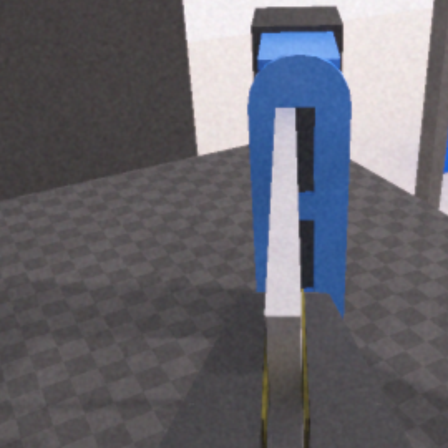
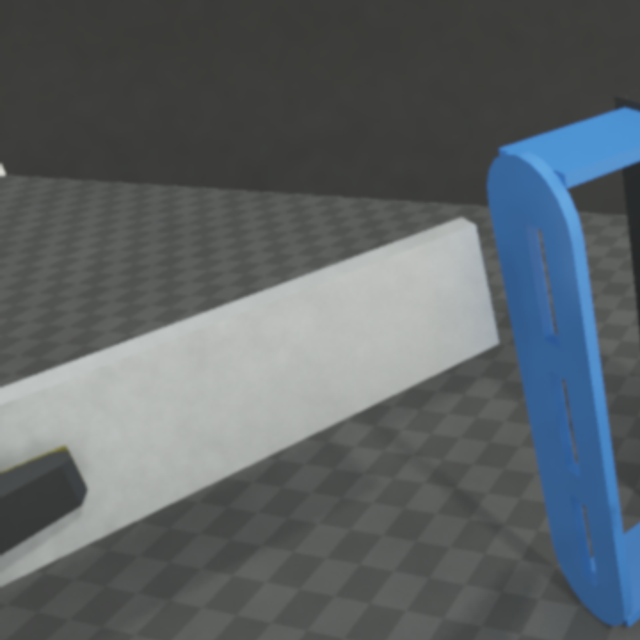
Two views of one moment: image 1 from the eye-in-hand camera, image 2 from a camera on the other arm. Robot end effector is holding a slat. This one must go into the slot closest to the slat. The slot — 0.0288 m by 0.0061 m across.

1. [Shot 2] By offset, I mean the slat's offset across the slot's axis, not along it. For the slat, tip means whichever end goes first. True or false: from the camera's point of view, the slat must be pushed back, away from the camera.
False
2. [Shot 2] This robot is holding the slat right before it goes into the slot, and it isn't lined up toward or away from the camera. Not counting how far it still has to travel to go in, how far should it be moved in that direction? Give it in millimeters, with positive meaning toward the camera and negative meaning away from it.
+3 mm
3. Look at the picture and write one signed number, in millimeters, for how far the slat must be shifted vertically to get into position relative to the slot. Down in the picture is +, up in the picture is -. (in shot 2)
+6 mm
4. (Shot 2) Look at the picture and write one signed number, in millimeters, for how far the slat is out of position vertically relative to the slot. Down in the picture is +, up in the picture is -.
-6 mm
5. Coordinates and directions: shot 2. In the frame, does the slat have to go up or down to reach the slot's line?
It has to go down in the frame.
